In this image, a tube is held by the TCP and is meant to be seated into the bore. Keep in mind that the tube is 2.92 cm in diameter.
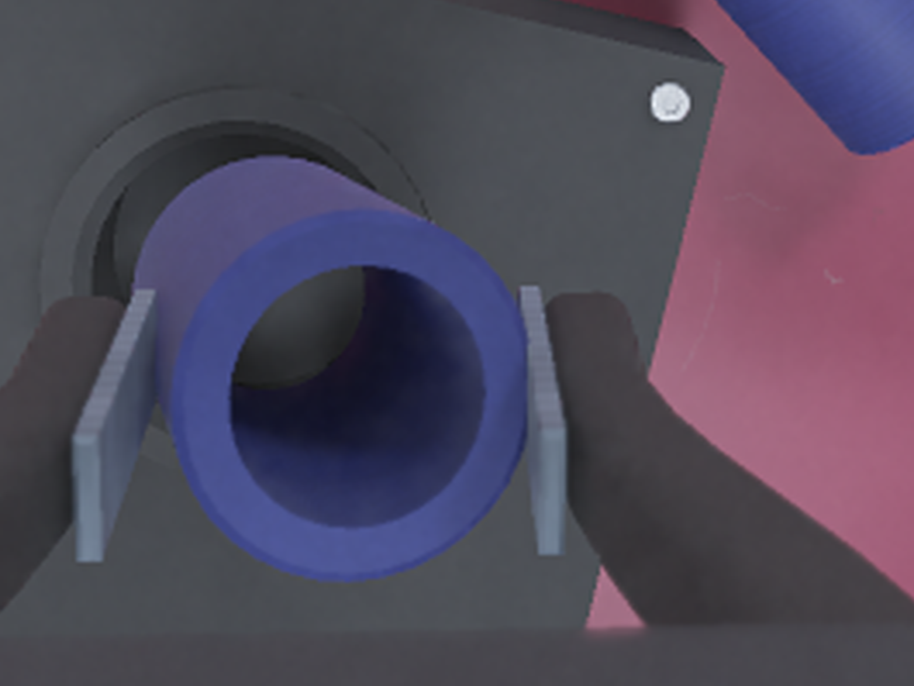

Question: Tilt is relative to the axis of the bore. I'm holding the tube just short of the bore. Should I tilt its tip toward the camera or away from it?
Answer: Toward the camera.
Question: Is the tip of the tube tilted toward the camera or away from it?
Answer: away
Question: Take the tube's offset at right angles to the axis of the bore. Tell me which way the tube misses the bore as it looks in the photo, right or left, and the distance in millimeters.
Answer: Right, 3.4 millimeters
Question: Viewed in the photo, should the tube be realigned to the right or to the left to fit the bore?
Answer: Left
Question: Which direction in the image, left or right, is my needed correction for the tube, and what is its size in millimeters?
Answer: Left, 3.4 mm
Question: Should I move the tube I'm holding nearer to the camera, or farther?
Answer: I should move it farther.
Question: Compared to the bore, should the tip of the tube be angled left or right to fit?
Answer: Right.
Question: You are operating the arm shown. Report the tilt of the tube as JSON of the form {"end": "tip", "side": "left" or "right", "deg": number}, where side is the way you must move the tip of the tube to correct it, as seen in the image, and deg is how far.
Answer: {"end": "tip", "side": "right", "deg": 9.2}
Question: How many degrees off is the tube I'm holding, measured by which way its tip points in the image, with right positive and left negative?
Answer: -9.2°
